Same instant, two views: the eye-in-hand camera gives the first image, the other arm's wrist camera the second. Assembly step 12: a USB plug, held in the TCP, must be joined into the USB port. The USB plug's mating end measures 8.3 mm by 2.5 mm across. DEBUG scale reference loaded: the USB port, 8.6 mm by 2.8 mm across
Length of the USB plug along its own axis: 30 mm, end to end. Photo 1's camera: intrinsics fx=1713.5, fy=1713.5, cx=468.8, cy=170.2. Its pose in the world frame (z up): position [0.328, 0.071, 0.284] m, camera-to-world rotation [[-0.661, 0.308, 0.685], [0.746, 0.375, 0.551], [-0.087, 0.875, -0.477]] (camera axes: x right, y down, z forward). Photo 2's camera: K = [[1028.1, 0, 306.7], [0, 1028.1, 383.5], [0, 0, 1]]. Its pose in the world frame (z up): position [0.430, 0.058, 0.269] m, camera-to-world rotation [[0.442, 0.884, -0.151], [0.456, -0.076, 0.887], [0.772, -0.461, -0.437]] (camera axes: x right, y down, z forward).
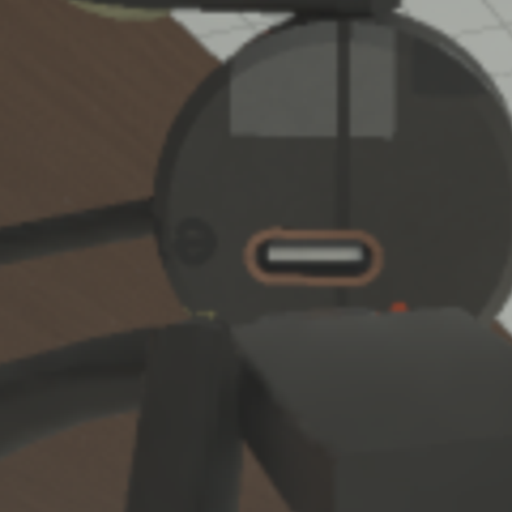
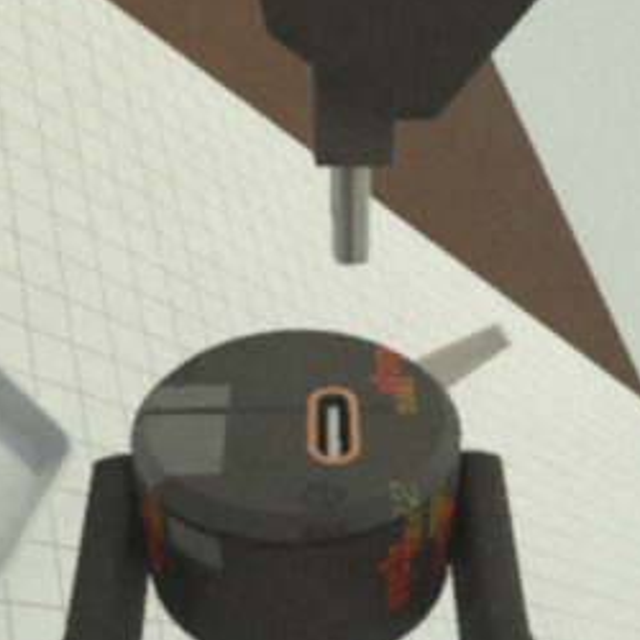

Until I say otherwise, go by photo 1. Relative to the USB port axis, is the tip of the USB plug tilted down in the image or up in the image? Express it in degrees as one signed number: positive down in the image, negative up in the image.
0

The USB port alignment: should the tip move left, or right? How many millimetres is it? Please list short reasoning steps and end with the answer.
Tip at (314, 328), USB port at (314, 257)
Gap along the axis ≈ 14.9 mm
Pushed straight in, it lands at (329, 274)
Its miss has a component of 15.6 px right
Scale that way ≈ 13.99 px/mm
Offset = 15.6 / 13.99 = 1.1 mm
Answer: 1.1 mm left

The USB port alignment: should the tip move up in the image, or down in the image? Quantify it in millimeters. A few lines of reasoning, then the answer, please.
Tip at (314, 328), USB port at (314, 257)
Gap along the axis ≈ 14.9 mm
Pushed straight in, it lands at (329, 274)
Its miss has a component of 17.2 px down in the image
Scale that way ≈ 13.64 px/mm
Offset = 17.2 / 13.64 = 1.3 mm
Answer: 1.3 mm up

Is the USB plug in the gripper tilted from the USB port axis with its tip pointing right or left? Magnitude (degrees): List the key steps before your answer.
Tip at (314, 328)
20 mm back along its center line: (410, 424)
If it were straight, that would be at (286, 428)
The difference has a component of 122.2 px right
At about 19.28 px/mm, that's 122.2 / 19.28 = 6.3 mm
Its back end leans asin(6.3 / 20) = 18° that way, so its tip points left
Answer: 18 deg left
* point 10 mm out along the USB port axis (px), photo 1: (302, 290)
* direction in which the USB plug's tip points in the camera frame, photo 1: [-0.33, -0.17, 0.93]
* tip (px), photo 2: (349, 255)
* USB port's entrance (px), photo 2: (333, 424)
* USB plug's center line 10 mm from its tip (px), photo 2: (349, 114)
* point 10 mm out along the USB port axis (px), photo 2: (333, 319)
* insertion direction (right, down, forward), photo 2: [0.02, 0.81, 0.59]
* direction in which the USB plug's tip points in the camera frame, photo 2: [0.01, 0.95, 0.30]
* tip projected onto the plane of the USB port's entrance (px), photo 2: (348, 415)

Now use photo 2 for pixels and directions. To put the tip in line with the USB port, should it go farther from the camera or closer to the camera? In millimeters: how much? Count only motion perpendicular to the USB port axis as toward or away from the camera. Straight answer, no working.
1.2 mm closer

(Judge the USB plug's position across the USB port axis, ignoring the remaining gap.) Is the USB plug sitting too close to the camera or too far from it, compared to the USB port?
Too far
